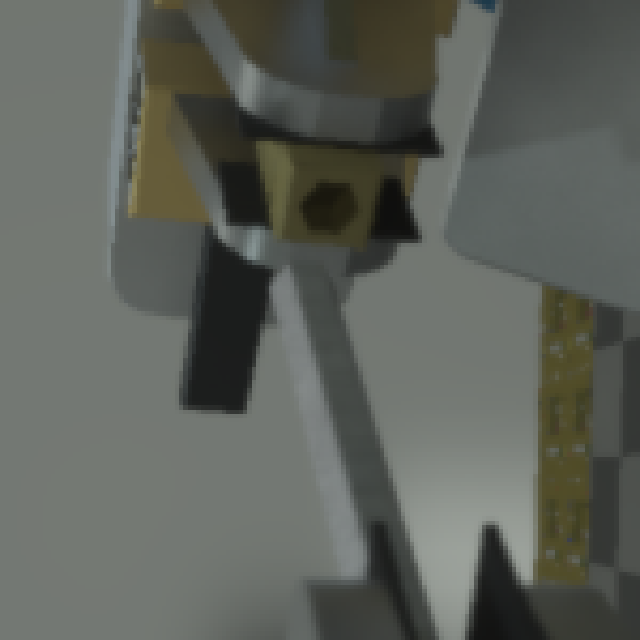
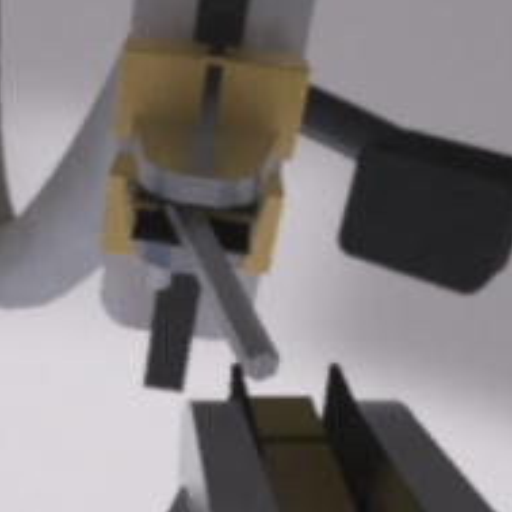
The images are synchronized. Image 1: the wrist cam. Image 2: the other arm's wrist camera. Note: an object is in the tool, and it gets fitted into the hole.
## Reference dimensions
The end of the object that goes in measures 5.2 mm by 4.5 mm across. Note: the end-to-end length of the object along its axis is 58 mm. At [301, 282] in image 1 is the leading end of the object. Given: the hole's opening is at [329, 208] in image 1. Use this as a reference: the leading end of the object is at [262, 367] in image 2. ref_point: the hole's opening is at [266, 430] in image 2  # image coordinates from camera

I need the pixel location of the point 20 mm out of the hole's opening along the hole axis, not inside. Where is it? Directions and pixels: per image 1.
[358, 311]

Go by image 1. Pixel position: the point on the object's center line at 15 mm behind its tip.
[334, 406]

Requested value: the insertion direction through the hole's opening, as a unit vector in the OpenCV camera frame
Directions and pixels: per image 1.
[0.00, -0.60, 0.80]

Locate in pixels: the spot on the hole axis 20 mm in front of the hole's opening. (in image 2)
[240, 338]

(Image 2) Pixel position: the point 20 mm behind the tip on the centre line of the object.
[222, 288]

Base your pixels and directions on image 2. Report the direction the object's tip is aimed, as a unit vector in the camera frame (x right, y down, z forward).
[0.13, 0.58, -0.81]

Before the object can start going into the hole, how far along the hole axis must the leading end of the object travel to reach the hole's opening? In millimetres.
23.0 mm

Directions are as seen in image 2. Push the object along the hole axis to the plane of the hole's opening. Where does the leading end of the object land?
[295, 476]

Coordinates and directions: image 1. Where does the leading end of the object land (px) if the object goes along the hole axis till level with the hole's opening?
[275, 165]

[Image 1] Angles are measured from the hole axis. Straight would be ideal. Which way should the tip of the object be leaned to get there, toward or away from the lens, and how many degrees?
Away from the lens, 10°

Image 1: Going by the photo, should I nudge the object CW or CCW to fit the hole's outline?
Nudge it 6° CW.

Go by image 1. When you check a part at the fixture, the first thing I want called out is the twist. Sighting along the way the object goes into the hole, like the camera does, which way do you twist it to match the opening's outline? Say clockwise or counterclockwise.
clockwise

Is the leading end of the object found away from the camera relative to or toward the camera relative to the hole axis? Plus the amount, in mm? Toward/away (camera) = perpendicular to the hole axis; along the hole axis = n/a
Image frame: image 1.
5.7 mm toward

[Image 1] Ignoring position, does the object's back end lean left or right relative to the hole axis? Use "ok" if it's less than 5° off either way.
ok

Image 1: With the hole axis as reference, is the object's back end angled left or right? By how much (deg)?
1° right
